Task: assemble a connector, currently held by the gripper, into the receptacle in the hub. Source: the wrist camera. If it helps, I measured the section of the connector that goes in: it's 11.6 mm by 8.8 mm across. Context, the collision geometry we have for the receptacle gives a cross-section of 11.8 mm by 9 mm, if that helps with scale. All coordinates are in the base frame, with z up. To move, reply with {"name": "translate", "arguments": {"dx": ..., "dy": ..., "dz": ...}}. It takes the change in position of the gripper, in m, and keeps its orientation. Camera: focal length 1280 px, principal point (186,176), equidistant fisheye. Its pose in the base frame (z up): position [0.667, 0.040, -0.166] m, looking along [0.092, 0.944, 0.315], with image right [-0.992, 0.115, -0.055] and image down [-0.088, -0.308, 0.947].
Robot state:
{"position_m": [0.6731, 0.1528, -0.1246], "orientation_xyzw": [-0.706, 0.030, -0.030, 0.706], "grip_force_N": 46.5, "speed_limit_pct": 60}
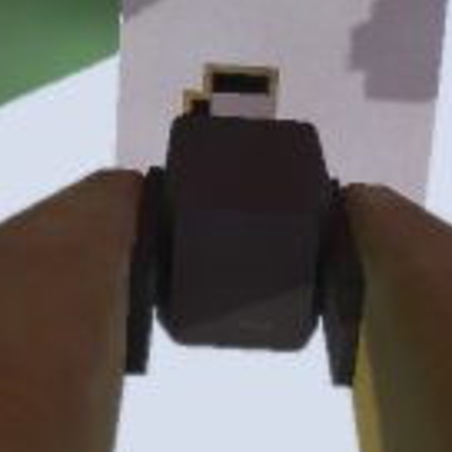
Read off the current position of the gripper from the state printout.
[0.6731, 0.1528, -0.1246]
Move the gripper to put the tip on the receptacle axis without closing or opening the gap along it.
{"name": "translate", "arguments": {"dx": 0.0000, "dy": 0.0000, "dz": 0.0000}}
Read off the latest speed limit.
60%
